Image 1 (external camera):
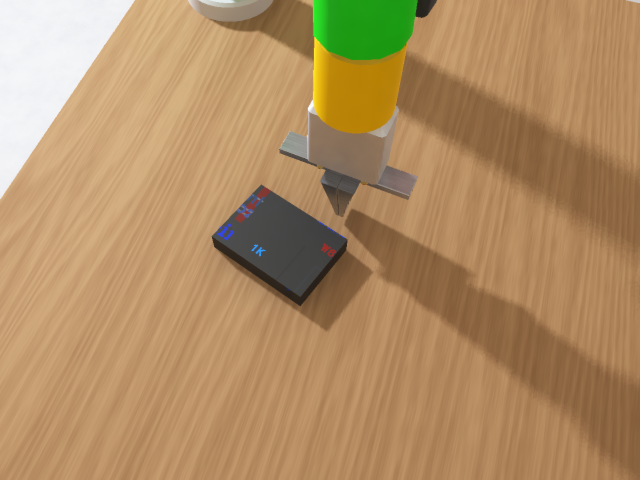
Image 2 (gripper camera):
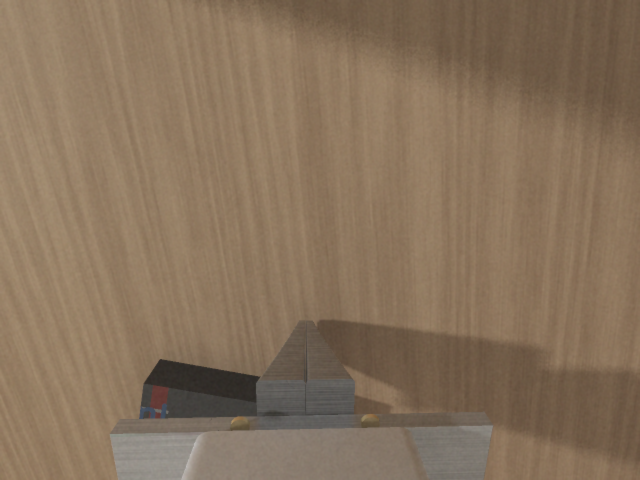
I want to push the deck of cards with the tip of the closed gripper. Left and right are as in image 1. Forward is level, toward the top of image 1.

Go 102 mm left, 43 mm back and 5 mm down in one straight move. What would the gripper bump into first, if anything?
The deck of cards
